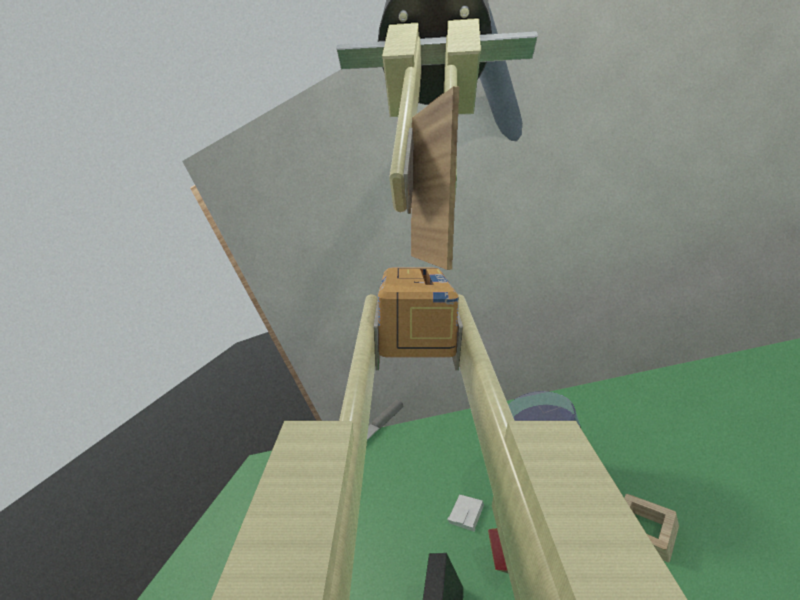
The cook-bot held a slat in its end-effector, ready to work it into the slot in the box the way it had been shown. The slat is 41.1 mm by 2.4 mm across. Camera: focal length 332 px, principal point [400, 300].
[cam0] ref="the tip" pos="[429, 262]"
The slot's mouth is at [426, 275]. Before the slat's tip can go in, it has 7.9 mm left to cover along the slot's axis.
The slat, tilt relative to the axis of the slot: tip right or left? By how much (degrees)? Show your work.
Tip at [429, 262]
50 mm back along its center line: [431, 138]
If it were straight, that would be at [431, 138]
The difference has a component of 0.3 px left
At about 2.49 px/mm, that's 0.3 / 2.49 = 0.1 mm
Its back end leans asin(0.1 / 50) = 0° that way
Final answer: 0°

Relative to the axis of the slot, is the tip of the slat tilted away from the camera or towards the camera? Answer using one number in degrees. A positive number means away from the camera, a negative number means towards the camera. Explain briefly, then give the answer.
If it were straight, the slat would be seen about 82° from end-on
It's seen about 81° from end-on
Its back end leans 82 - 81 = 1° towards the camera, so its tip points away from the camera
Final answer: 1

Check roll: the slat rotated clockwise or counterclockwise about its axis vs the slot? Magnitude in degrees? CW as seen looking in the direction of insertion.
Counterclockwise, 18°

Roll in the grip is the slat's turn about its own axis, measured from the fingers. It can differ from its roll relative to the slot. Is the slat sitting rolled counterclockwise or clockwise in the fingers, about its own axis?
Counterclockwise
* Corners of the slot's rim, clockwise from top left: [419, 268], [426, 268], [434, 284], [425, 284]
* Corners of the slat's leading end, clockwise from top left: [411, 256], [415, 256], [452, 269], [446, 270]
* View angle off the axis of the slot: 80°
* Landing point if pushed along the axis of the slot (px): [428, 279]
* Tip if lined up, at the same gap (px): [426, 259]
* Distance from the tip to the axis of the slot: 10.2 mm
